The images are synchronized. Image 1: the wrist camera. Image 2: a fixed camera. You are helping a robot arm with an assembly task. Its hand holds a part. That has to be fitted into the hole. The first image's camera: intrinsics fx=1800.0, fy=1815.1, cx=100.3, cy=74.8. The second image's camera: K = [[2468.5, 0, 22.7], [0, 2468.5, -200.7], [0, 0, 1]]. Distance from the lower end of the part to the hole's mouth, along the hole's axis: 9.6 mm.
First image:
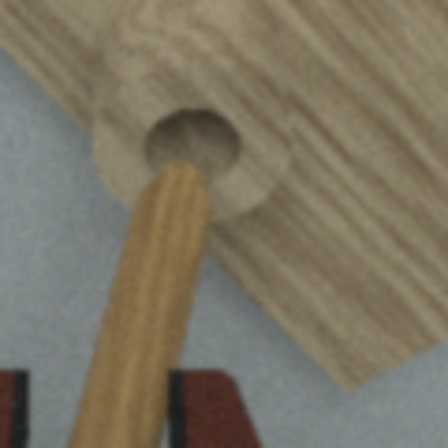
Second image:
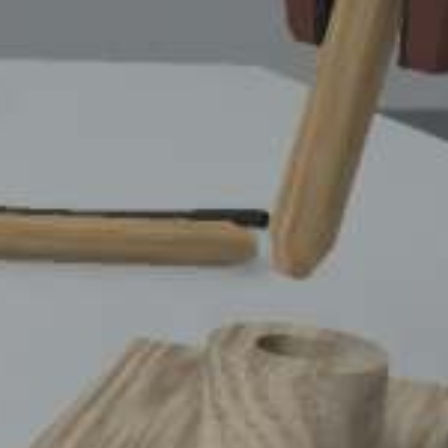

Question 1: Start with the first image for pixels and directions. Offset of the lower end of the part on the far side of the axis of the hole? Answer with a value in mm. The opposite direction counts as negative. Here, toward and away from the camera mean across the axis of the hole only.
-3.8
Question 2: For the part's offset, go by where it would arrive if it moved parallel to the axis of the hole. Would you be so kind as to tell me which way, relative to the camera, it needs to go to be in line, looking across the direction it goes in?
Away from the camera
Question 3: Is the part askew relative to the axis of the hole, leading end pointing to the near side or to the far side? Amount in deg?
near side, 2.8 degrees
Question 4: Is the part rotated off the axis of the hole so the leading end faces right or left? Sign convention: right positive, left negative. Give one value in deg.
12.1
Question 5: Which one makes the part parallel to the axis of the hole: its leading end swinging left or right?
left
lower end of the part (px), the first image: (182, 178)
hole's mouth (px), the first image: (192, 147)
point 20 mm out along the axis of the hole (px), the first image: (201, 276)
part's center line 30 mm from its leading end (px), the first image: (123, 408)
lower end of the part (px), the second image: (291, 271)
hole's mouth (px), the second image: (298, 346)
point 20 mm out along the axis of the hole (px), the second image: (313, 179)
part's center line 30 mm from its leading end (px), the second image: (362, 30)
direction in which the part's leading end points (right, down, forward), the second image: [-0.25, 0.95, 0.18]
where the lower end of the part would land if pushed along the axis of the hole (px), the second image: (284, 353)
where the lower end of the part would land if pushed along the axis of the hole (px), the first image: (178, 119)
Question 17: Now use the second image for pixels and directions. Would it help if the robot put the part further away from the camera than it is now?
Yes
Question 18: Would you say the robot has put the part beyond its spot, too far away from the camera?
No
